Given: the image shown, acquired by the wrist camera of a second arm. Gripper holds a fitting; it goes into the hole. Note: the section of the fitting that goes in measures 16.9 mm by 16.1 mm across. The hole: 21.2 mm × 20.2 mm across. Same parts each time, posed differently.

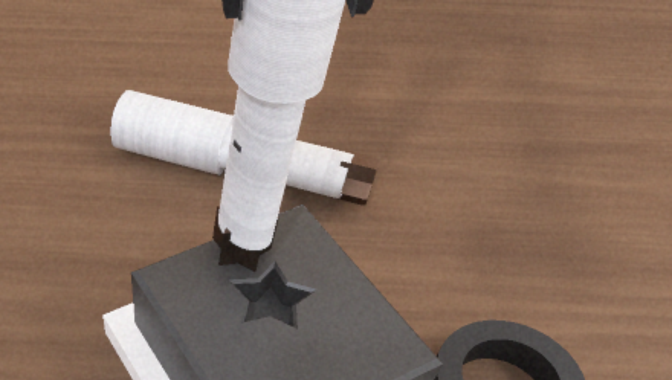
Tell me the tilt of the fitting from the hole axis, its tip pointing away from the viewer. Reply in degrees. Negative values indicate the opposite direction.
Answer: -3

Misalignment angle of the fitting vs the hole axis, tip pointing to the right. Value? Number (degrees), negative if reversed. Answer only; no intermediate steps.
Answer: -3

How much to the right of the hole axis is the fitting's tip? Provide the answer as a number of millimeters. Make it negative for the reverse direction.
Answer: -10

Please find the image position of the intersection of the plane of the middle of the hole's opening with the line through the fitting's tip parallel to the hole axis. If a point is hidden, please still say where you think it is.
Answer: (239, 253)

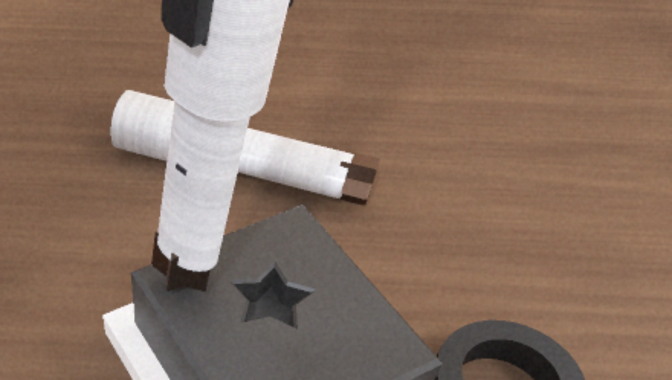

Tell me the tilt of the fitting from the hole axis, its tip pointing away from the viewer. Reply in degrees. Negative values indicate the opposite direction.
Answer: -5

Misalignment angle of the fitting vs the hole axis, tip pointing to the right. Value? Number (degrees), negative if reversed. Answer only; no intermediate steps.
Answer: -6

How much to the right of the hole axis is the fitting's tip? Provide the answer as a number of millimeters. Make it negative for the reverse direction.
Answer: -25

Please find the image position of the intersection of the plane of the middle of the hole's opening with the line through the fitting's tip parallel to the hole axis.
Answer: (182, 280)

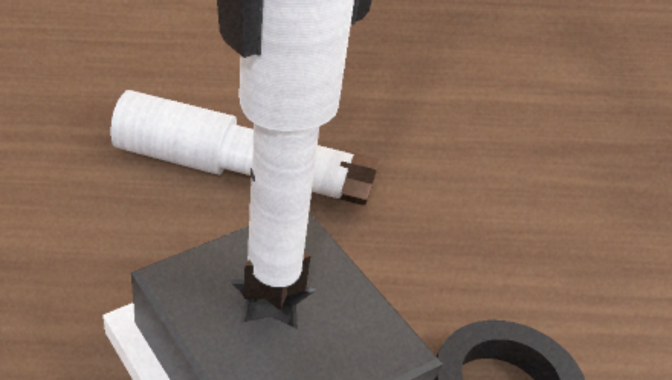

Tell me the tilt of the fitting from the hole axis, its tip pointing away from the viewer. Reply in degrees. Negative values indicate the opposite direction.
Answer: -5

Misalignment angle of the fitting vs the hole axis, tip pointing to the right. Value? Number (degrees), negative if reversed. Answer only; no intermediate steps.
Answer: +4

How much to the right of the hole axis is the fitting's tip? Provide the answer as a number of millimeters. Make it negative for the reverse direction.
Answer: 0

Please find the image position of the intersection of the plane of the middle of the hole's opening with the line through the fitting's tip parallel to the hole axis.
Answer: (271, 294)
